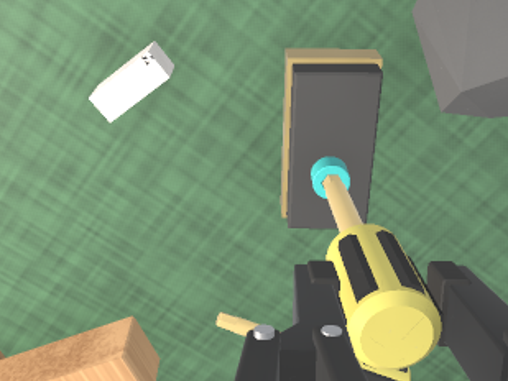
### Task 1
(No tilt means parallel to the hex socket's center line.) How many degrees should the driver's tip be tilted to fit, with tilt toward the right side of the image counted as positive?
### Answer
3°
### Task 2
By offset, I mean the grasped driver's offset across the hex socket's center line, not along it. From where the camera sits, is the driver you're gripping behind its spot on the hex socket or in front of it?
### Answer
In front
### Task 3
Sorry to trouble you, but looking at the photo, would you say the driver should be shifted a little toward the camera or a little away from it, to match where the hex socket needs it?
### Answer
away
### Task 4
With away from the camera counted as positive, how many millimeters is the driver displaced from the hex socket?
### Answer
-1.3 mm
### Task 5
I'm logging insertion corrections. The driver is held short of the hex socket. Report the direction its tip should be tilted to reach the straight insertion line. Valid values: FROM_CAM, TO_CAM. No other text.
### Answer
TO_CAM
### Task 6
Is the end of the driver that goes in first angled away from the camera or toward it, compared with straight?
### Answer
away
